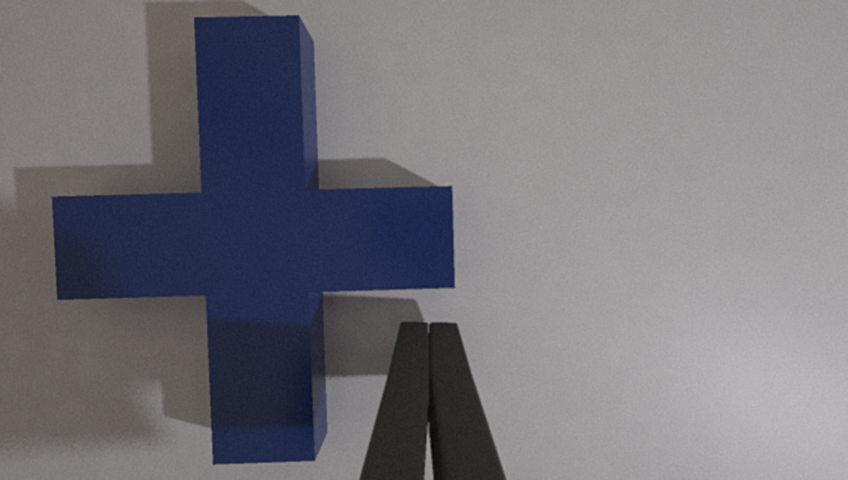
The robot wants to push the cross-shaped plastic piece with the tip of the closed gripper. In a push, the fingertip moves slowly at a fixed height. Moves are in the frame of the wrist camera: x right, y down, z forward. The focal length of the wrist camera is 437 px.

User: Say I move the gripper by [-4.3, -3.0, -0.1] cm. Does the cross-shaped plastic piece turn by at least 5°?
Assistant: No
